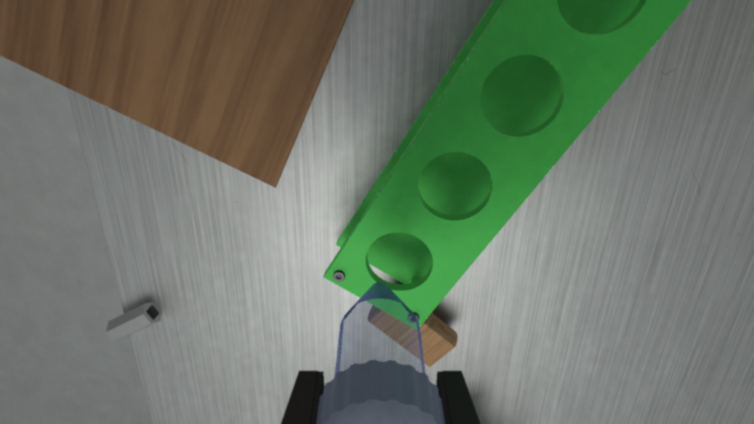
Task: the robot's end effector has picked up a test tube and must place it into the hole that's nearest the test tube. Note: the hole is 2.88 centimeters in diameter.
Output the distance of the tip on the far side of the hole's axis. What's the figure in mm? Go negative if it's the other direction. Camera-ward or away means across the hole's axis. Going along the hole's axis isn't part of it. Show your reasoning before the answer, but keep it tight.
Tip at (379, 289), hole at (399, 262)
Gap along the axis ≈ 24.8 mm
Pushed straight in, it lands at (385, 256)
Its miss has a component of 3.8 px closer to the camera
Scale that way ≈ 2.03 px/mm
Offset = 3.8 / 2.03 = 1.9 mm
=> -1.9
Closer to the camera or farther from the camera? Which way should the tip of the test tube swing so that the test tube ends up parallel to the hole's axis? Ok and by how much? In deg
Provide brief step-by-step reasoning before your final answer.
Tip at (379, 289)
50 mm back along its center line: (380, 391)
If it were straight, that would be at (360, 388)
The difference has a component of 0.4 px farther from the camera
At about 2.62 px/mm, that's 0.4 / 2.62 = 0.2 mm
Its tail end leans asin(0.2 / 50) = 0° that way
=> 0°
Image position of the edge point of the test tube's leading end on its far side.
(378, 296)
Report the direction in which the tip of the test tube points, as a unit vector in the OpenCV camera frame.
[0.00, -0.44, 0.90]
